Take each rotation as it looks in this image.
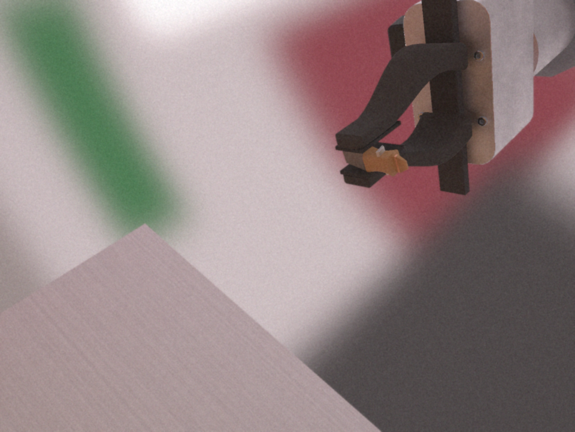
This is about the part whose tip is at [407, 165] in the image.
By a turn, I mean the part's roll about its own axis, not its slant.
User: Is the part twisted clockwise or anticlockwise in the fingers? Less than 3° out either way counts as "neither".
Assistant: anticlockwise
